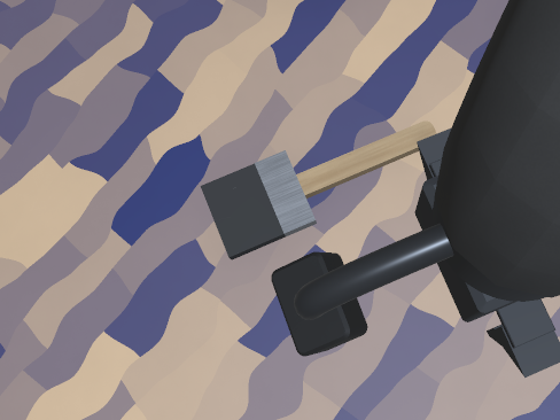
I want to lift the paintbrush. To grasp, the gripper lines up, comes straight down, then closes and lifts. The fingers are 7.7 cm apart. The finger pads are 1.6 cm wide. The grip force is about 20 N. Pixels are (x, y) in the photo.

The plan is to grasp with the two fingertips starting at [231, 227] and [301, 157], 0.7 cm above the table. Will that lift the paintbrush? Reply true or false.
false
